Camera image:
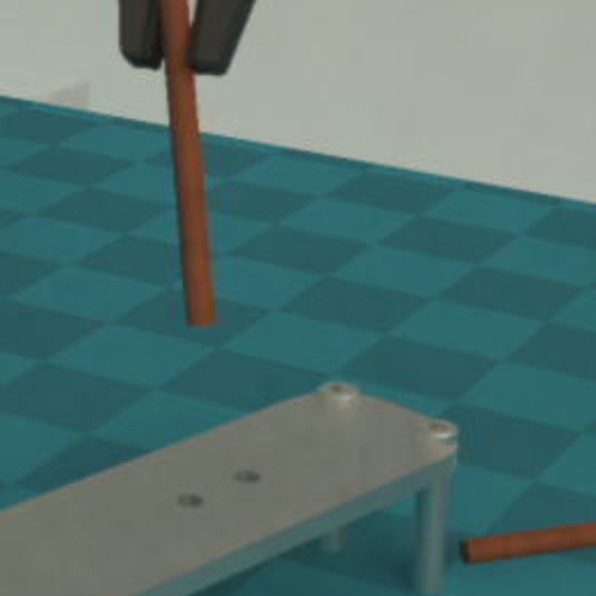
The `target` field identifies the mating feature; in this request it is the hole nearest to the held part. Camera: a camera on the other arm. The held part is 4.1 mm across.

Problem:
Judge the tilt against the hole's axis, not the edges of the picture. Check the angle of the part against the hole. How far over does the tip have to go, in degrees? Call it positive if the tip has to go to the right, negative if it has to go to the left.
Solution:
-7°
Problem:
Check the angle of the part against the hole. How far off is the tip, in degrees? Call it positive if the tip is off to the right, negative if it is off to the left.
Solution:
+7°
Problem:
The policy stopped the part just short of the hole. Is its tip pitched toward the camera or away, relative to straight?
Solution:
Its tip is pitched toward the camera.
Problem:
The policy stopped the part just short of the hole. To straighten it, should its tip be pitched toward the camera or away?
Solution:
Its tip should be pitched away from the camera.
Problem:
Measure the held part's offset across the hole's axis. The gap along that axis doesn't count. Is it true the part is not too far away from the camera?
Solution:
No
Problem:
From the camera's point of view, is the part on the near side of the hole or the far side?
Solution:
The far side.
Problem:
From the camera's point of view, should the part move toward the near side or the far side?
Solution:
Toward the near side.
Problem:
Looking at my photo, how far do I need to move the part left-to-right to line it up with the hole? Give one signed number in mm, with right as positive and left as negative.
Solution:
-0.6 mm
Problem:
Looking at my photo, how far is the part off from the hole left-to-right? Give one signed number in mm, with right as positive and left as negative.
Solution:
+0.6 mm
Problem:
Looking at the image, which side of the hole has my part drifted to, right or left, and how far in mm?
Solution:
Right, 0.6 mm
